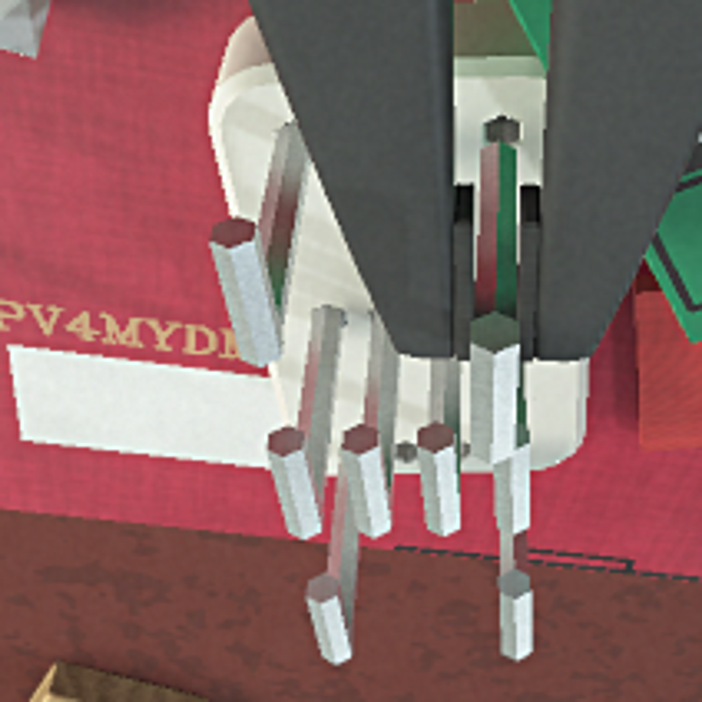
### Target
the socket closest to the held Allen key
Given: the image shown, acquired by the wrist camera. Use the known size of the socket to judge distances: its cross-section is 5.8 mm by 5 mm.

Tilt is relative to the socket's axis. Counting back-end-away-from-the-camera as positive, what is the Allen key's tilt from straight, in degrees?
3 degrees
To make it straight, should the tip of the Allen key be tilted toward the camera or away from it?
The tip should be tilted 3° away from the camera.
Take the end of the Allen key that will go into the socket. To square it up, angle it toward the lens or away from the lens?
Away from the lens
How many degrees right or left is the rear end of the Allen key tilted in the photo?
2° left.
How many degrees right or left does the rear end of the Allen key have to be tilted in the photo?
2° right.
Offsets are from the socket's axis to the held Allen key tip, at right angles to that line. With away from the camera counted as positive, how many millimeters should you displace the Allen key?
3 mm
